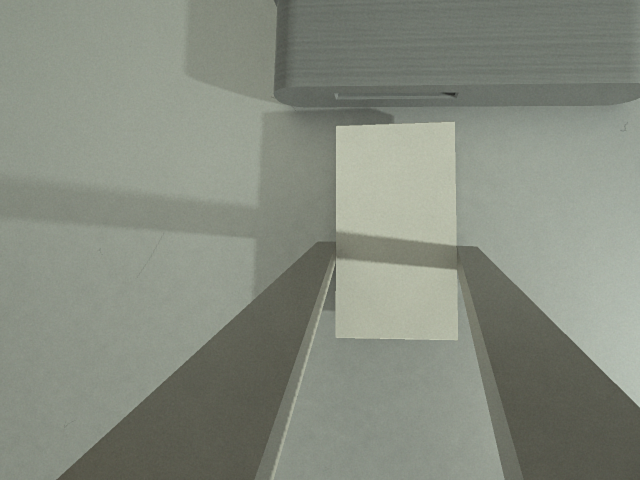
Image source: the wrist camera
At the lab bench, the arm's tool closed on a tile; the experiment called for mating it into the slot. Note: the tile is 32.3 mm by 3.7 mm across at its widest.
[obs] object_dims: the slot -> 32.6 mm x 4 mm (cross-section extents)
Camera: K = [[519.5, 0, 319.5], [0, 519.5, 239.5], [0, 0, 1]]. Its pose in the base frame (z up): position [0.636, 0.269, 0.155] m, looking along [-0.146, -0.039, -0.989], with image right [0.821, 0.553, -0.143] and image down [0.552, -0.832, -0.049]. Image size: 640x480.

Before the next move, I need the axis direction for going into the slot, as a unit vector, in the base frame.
[-0.53, 0.85, 0.00]

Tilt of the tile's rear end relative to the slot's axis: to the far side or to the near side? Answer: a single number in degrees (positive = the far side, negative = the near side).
-1

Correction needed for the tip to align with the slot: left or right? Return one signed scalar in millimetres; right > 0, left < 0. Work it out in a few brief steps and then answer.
Tip at (394, 125), slot at (395, 96)
Gap along the axis ≈ 8.3 mm
Pushed straight in, it lands at (395, 95)
Its miss has a component of 0.0 px right
Scale that way ≈ 3.62 px/mm
Offset = 0.0 / 3.62 = 0.0 mm
=> 0.0

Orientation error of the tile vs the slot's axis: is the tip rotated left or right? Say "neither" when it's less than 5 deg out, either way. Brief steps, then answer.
Tip at (394, 125)
50 mm back along its center line: (395, 306)
If it were straight, that would be at (388, 305)
The difference has a component of 7.0 px right
At about 3.71 px/mm, that's 7.0 / 3.71 = 1.9 mm
Its rear end leans asin(1.9 / 50) = 2° that way, so its tip points left
=> neither

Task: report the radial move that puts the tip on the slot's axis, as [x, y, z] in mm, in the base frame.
[0.0, 0.0, -0.1]
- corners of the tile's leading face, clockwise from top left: (336, 125), (454, 121), (453, 124), (337, 129)
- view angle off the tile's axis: 73 deg
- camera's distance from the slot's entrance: 15.2 cm
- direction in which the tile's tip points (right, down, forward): [0.00, -1.00, 0.07]
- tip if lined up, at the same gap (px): (394, 125)
